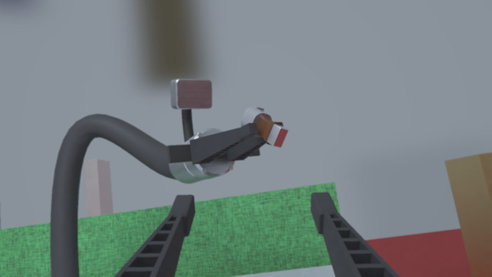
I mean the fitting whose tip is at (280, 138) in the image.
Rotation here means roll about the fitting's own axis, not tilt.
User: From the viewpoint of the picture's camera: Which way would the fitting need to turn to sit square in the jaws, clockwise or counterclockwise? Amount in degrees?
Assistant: 15.0° counterclockwise
